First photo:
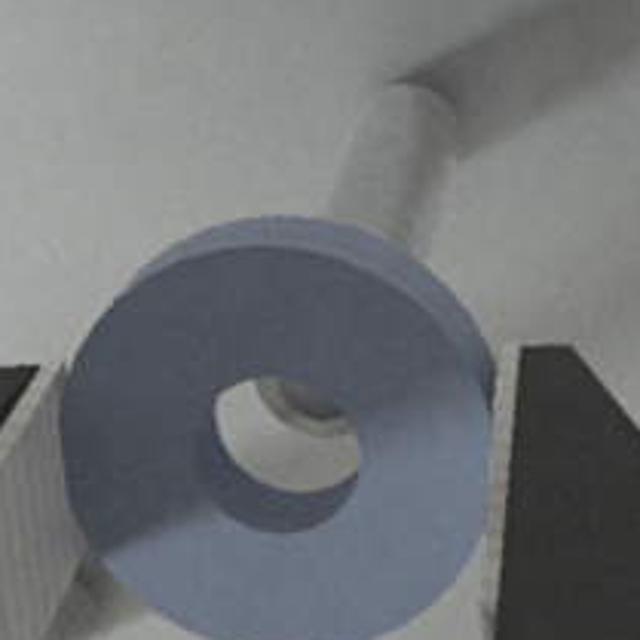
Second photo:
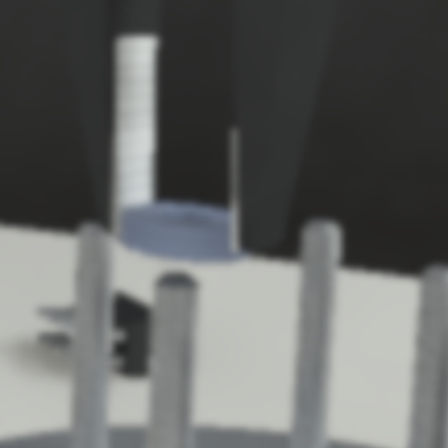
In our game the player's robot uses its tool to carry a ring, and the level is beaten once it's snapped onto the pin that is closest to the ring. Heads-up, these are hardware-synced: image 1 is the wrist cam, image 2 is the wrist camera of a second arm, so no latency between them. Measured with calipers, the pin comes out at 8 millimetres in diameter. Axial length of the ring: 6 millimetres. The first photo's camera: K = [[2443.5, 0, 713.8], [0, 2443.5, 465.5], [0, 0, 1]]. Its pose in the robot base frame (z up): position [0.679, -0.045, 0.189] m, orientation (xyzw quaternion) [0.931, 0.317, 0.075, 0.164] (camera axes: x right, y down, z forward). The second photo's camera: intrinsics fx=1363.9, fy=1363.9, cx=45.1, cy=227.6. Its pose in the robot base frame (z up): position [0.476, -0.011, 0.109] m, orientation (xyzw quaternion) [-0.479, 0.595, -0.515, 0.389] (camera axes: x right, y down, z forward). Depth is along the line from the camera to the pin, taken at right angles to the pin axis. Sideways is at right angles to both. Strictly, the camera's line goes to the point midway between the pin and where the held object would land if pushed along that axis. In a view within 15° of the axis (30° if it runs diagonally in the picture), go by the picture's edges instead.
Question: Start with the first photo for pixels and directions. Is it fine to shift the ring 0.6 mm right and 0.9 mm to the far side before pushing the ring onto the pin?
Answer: No. That move goes the wrong way. Swing the ring's back end 2.4° right, pivoting on its leading end. Move the ring 0.6 mm right and 0.9 mm to the near side. Then slide it straight on.
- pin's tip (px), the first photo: [321, 378]
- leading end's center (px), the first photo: [296, 417]
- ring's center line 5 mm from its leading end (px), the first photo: [279, 451]
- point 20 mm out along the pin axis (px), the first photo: [273, 514]
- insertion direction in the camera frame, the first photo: [-0.04, -0.35, 0.94]
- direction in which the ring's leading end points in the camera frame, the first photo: [0.02, -0.37, 0.93]
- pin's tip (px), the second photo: [177, 274]
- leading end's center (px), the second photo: [185, 249]
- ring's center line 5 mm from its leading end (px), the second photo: [187, 220]
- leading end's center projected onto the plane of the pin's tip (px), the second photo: [183, 274]
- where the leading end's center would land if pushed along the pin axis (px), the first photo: [306, 390]
